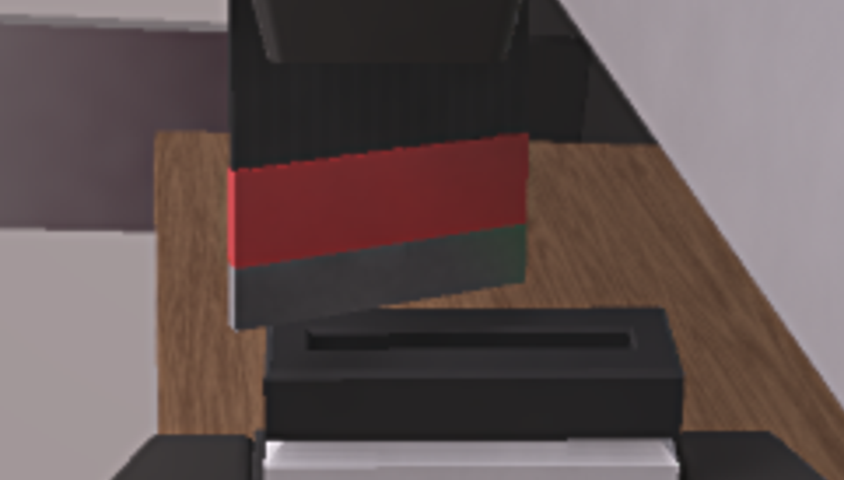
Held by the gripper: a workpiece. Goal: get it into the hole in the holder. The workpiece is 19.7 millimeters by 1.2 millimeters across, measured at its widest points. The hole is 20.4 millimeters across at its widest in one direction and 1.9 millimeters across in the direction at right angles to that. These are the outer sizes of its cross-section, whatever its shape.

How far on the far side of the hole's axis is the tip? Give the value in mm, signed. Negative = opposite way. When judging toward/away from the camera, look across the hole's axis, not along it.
-1.5
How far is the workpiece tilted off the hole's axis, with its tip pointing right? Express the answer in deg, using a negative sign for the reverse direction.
0
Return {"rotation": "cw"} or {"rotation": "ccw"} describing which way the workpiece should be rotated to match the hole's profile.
{"rotation": "cw"}
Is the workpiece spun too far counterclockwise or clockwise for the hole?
Counterclockwise
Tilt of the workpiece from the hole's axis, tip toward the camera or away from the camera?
toward
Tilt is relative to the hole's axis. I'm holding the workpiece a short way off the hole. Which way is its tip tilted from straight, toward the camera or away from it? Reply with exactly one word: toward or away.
toward
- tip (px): [381, 302]
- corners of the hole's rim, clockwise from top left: [311, 330], [628, 328], [632, 345], [310, 347]
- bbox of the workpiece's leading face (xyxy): [229, 275, 525, 332]
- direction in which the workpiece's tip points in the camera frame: [0.00, 0.98, 0.17]
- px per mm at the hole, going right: 15.7
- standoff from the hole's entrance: 3.4 mm
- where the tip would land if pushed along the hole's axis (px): [381, 349]
